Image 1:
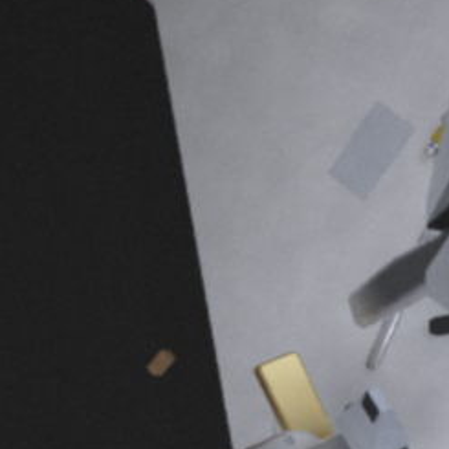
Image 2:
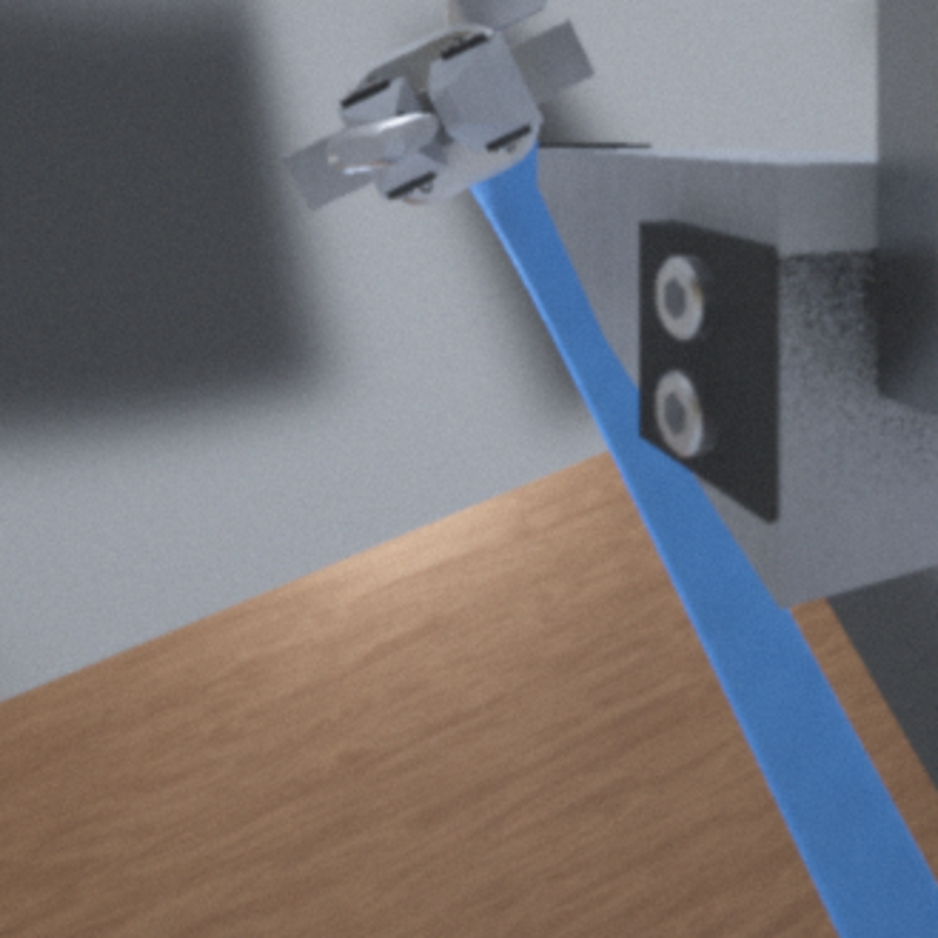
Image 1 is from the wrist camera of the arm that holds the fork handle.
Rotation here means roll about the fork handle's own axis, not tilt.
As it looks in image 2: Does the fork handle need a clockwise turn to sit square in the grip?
no

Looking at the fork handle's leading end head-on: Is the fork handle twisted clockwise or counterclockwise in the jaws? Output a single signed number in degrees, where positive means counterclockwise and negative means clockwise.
-17.1
